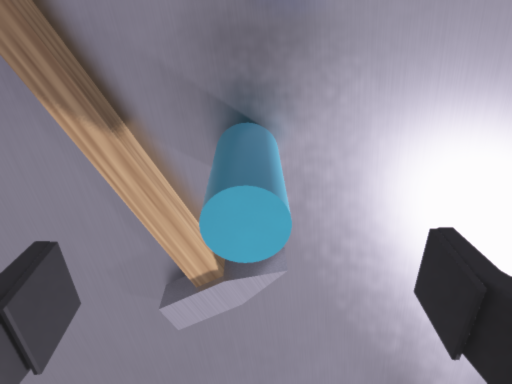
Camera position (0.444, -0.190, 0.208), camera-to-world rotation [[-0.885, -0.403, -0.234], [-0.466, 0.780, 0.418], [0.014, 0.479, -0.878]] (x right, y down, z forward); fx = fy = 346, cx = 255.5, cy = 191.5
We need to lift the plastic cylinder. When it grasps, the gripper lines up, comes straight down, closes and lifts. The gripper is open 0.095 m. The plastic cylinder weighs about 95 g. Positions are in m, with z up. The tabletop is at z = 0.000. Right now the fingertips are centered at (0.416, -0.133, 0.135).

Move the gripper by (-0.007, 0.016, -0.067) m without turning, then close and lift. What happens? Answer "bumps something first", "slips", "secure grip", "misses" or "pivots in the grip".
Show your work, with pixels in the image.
Open fingertips: (142, 203) and (346, 195)
Their height above the table: 0.067 m
Way in: clear.
The fingers overlap it by 0.016 m from their tips.
Width at the pads: 0.039 m
Once gripped, the pads press on it head-on.
Weight: about 95 g
Center of mass: (246, 182), 0.004 m horizontally from the middle of where it's gripped
The pads can hold that.
Answer: secure grip

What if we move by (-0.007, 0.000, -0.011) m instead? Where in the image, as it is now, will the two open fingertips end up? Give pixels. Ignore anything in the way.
(109, 256) and (421, 244)

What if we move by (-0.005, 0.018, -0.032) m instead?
(112, 252) and (363, 243)

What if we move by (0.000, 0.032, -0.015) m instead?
(69, 306) and (341, 296)

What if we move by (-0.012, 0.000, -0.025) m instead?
(138, 236) and (416, 226)
